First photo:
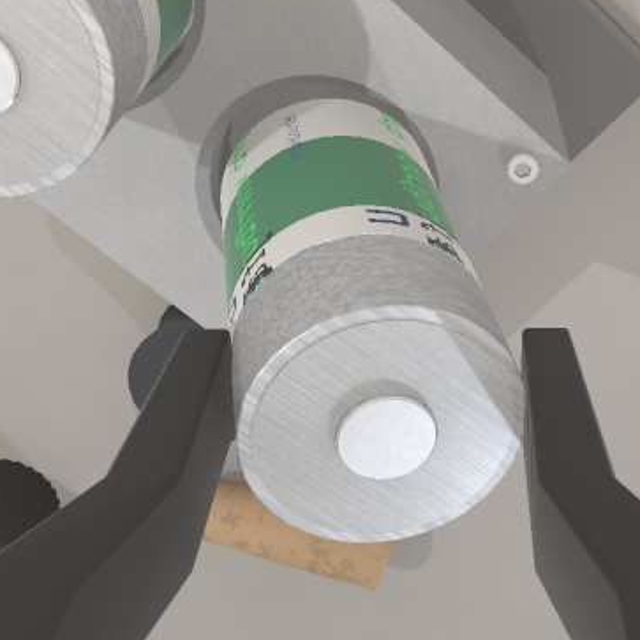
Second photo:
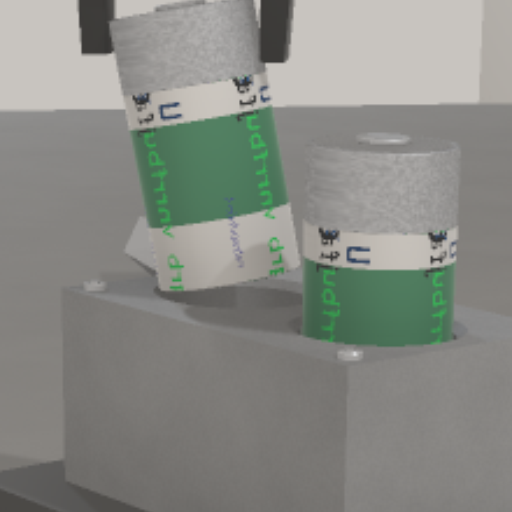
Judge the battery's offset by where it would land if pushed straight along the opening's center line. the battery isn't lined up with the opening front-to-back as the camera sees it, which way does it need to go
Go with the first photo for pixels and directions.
back, away from the camera
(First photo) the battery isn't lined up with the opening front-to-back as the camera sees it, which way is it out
forward, toward the camera
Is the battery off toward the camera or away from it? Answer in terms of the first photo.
toward
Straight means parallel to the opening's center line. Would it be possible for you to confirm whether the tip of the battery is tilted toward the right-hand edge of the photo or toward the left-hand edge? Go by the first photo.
It is tilted toward the left-hand edge.
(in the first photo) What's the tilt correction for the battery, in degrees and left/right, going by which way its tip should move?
12° right
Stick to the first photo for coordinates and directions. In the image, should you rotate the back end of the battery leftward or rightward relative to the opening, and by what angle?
Leftward, 12°
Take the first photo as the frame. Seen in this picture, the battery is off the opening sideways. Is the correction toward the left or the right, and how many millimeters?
Toward the left, 1.5 mm
